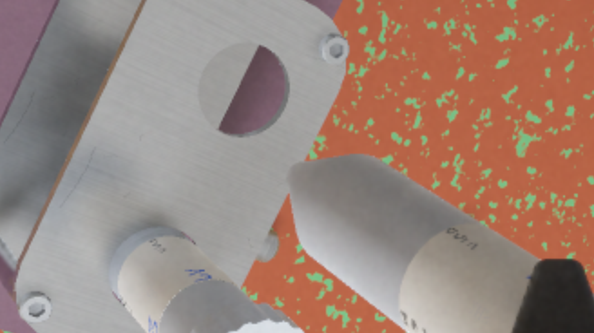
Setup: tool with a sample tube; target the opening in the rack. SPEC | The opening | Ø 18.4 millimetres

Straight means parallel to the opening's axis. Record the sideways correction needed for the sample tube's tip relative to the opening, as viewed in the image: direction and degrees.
Right, 3°
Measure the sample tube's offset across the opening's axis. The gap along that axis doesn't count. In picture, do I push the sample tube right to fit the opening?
Yes
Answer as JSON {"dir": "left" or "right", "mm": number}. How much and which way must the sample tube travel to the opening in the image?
{"dir": "right", "mm": 12.2}
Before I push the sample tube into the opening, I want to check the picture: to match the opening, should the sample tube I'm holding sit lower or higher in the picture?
lower
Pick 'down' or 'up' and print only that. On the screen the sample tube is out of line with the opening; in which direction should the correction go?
down
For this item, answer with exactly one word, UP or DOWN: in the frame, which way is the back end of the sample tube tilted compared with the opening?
DOWN
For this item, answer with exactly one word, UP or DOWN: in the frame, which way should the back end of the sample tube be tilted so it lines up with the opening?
UP
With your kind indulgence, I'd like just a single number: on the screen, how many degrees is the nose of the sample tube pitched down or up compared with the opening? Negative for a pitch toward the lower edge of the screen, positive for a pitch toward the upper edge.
+2°
